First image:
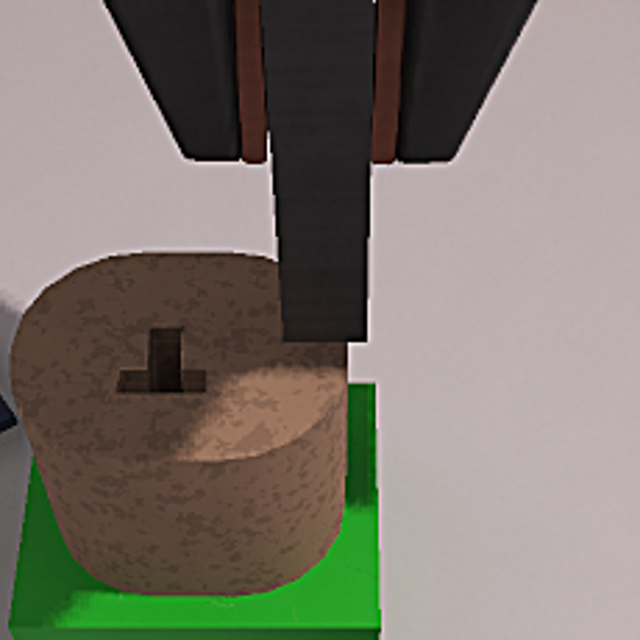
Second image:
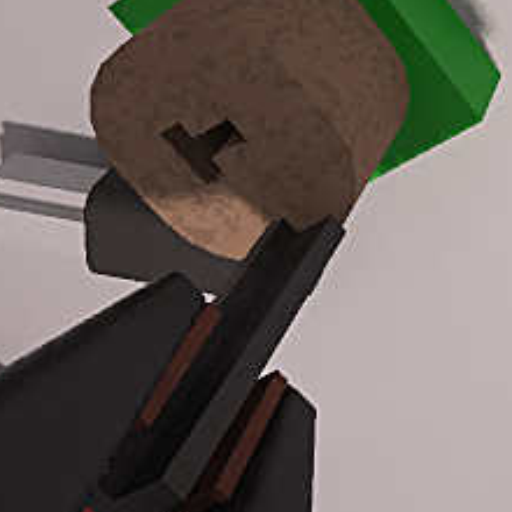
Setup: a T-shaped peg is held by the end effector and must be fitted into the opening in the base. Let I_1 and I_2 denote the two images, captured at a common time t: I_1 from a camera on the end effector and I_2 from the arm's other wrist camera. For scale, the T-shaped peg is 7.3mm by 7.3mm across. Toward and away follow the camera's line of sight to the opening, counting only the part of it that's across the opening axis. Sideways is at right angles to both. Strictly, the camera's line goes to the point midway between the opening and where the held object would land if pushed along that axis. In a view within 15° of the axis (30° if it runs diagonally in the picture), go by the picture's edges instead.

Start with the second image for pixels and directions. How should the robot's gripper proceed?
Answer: Move the T-shaped peg 15 mm to the left and 1 mm toward the viewer. Then push it straight in.
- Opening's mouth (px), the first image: (163, 359)
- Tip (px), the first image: (325, 310)
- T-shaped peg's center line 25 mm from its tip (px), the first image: (319, 46)
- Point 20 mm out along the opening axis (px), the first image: (130, 166)
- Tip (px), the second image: (313, 236)
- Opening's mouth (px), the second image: (209, 145)
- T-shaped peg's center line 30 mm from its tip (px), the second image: (178, 443)
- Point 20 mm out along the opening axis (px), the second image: (109, 255)
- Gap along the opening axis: 2 mm
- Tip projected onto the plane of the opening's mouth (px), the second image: (320, 226)
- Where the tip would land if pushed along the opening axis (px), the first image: (325, 327)

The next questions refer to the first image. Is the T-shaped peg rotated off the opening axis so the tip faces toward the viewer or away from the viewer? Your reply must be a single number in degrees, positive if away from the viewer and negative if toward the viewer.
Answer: +1
